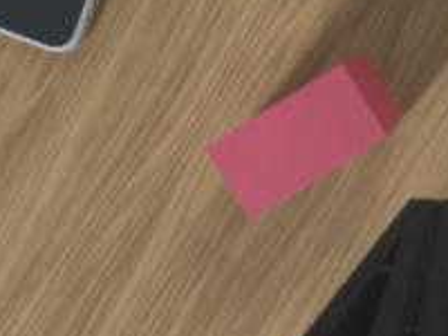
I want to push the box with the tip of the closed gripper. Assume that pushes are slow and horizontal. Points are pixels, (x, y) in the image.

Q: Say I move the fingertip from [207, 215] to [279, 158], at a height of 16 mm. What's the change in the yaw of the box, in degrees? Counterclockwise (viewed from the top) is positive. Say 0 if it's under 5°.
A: 0
